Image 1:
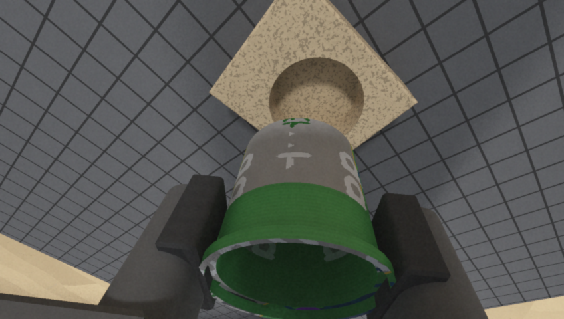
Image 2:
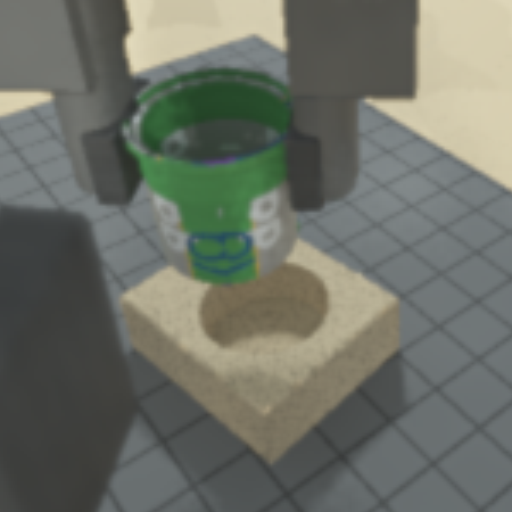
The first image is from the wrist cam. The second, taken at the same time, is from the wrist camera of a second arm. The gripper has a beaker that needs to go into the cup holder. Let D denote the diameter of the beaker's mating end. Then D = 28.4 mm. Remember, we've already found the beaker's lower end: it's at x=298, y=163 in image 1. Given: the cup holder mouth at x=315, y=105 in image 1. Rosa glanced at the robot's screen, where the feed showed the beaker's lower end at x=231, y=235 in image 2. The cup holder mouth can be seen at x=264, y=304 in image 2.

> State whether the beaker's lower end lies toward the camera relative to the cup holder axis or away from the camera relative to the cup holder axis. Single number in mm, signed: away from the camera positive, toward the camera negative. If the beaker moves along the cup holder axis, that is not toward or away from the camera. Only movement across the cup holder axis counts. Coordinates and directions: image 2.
-3.4
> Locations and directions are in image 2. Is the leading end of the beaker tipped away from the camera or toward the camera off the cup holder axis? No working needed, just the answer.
Away
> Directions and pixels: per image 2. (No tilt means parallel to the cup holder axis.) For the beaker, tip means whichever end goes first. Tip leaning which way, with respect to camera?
Away from the camera.
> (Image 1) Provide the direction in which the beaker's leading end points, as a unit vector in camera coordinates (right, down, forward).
[0.07, -0.67, 0.74]
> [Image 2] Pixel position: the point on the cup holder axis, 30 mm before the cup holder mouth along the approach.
x=251, y=203
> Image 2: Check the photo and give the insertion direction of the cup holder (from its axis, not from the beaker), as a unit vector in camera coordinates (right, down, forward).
[0.01, 0.82, 0.57]
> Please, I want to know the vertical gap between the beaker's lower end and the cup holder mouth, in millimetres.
25.0 mm
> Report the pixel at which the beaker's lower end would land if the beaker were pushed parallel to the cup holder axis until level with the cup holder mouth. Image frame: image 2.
x=243, y=318
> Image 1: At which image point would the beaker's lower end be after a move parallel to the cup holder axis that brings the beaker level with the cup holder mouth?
x=301, y=117
